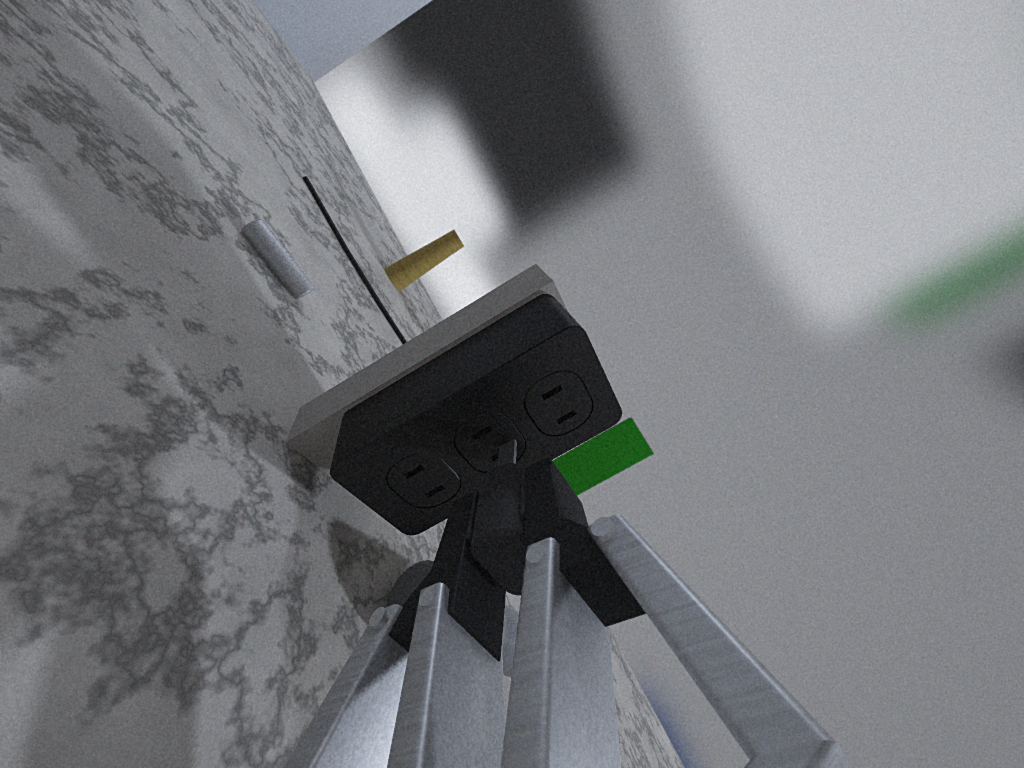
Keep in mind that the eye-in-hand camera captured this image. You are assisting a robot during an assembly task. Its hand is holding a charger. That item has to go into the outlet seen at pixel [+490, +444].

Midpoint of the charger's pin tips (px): (517, 456)
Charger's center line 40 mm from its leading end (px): (513, 546)
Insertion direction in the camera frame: [-0.22, -0.52, 0.83]
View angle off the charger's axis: 37°
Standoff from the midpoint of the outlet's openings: 2.1 mm
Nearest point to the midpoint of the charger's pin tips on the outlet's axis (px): (492, 448)
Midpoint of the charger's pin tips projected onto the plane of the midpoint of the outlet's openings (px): (516, 452)
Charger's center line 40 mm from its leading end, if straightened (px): (551, 554)
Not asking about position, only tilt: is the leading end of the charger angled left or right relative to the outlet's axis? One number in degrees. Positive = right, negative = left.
13
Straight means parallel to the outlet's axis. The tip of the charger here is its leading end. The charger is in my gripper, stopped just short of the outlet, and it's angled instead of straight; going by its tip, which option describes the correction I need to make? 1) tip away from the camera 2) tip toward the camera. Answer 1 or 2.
2
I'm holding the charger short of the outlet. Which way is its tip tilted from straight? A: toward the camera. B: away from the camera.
B
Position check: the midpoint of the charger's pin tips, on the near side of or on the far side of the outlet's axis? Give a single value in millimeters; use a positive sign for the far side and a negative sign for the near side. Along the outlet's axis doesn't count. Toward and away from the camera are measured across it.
7.4
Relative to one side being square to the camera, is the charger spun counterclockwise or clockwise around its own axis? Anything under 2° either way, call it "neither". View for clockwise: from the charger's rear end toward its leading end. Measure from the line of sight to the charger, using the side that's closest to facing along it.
Counterclockwise
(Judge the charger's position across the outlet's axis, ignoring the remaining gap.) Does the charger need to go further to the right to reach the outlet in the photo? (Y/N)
N
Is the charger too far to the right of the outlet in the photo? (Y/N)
Y
